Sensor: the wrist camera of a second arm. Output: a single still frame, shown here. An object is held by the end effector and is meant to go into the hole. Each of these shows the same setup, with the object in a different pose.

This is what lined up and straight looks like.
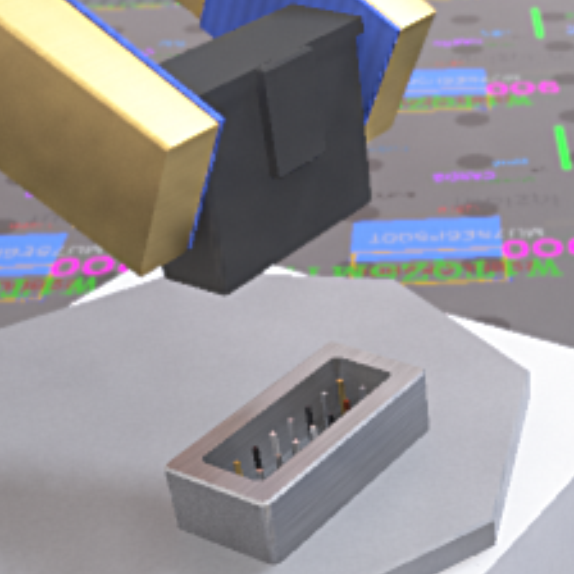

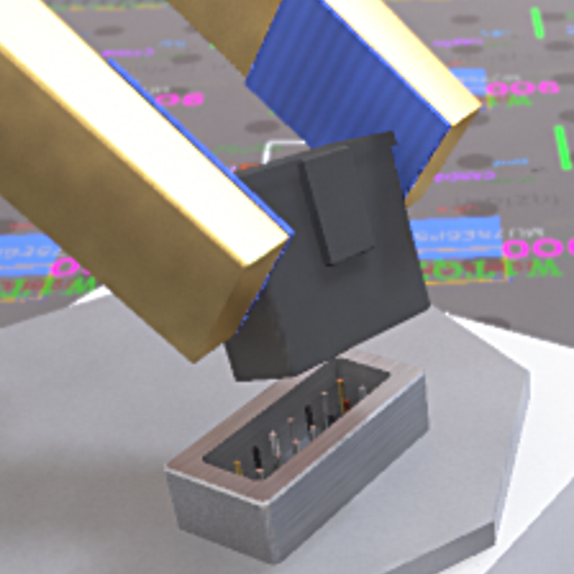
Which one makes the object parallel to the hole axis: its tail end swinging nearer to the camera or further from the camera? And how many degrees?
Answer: 19° nearer
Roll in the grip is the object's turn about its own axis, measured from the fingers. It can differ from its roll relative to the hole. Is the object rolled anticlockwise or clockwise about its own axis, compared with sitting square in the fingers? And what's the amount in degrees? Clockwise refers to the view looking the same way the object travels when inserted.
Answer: 2° anticlockwise
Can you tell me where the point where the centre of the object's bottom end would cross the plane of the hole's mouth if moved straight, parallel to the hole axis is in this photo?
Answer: [350, 435]

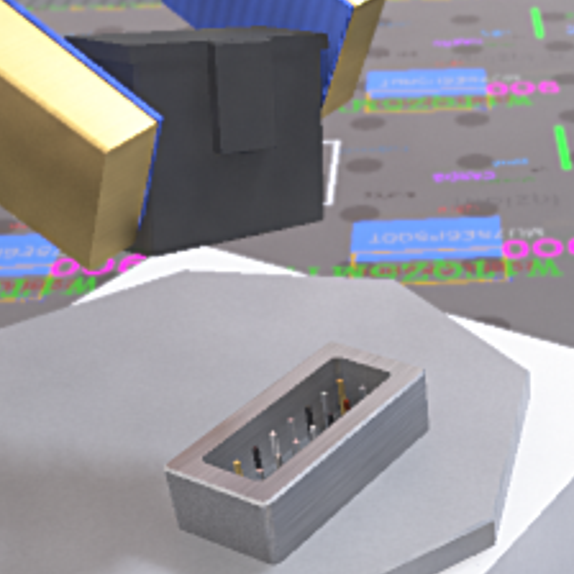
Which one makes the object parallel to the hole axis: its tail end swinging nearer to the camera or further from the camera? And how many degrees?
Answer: 12° nearer
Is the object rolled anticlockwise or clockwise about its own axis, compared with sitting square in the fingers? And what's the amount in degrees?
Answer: 4° clockwise
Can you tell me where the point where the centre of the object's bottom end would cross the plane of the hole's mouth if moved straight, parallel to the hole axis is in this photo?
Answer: [249, 408]

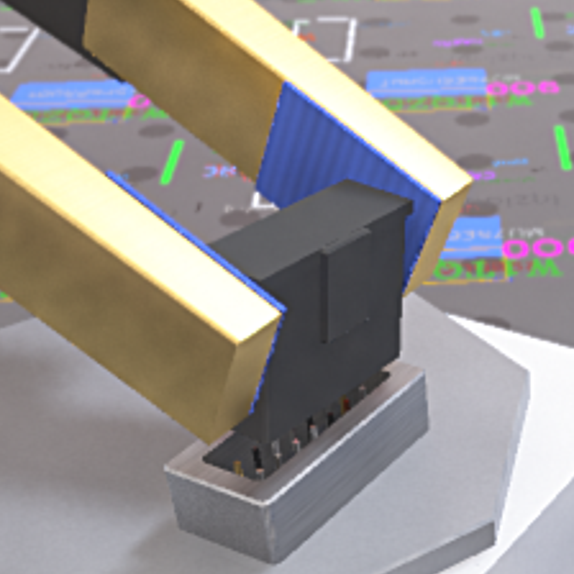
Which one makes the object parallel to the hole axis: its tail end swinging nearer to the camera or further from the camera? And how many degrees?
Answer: 1° nearer
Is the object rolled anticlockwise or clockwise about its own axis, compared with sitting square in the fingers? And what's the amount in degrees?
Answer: 0°
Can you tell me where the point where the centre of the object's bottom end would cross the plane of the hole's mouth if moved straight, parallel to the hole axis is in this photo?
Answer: [314, 419]

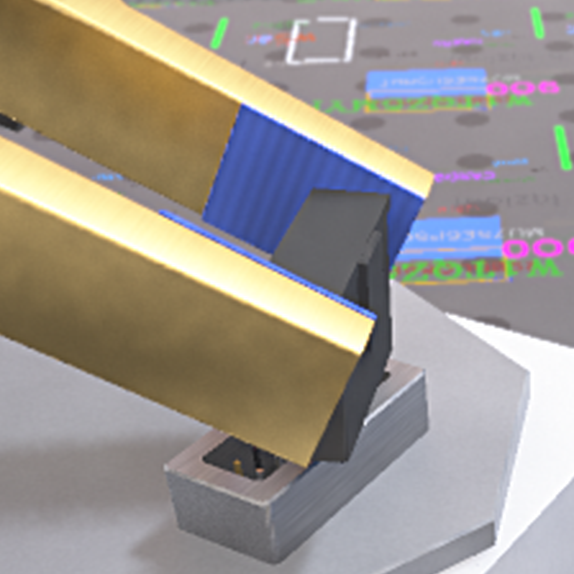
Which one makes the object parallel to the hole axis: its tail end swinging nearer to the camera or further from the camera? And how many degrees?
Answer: 0°
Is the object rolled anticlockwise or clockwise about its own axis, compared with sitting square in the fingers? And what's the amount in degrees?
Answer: 0°
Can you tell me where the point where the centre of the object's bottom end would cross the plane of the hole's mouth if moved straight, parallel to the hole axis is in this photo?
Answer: [338, 417]

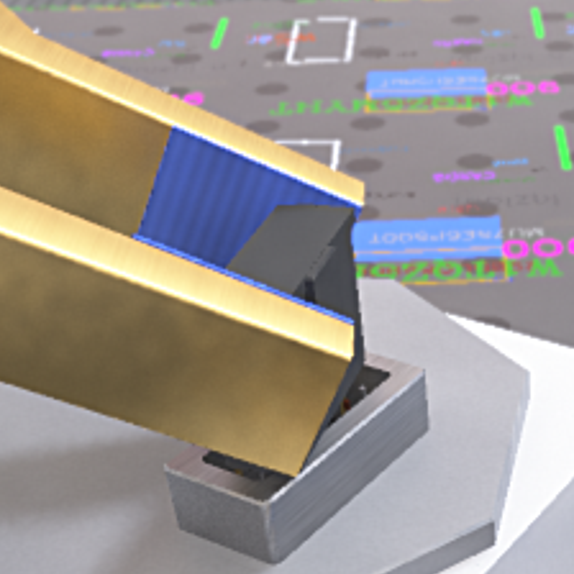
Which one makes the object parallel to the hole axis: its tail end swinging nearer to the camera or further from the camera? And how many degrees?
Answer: 0°
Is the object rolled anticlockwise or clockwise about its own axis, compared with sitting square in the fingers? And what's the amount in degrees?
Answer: 16° clockwise
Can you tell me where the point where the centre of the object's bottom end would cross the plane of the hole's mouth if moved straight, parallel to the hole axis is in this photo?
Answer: [300, 415]

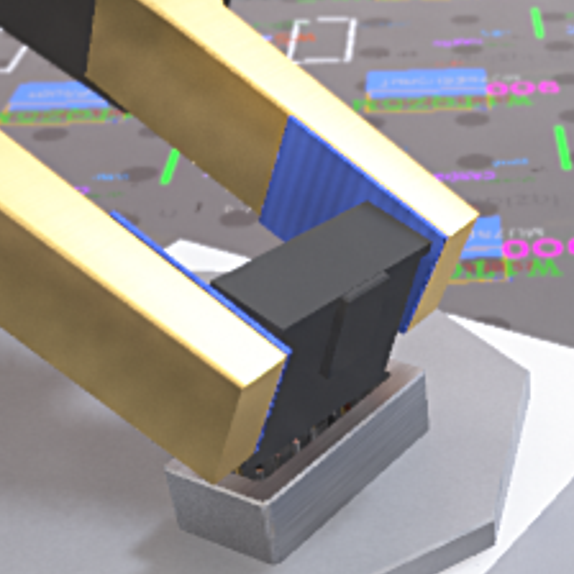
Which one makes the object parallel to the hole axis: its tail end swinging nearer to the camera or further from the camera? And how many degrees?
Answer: 10° further
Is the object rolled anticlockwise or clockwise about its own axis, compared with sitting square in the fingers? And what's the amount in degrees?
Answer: 1° clockwise
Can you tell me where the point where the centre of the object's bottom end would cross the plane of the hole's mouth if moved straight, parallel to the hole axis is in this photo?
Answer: [296, 429]

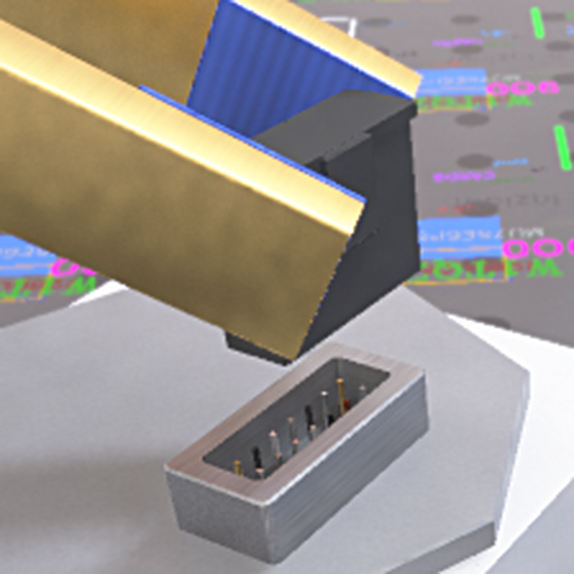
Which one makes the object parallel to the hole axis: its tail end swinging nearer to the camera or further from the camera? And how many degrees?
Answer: 0°
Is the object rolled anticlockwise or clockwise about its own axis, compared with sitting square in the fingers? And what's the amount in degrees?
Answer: 25° clockwise
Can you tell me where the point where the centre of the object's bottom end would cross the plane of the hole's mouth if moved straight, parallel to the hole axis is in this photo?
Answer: [341, 405]
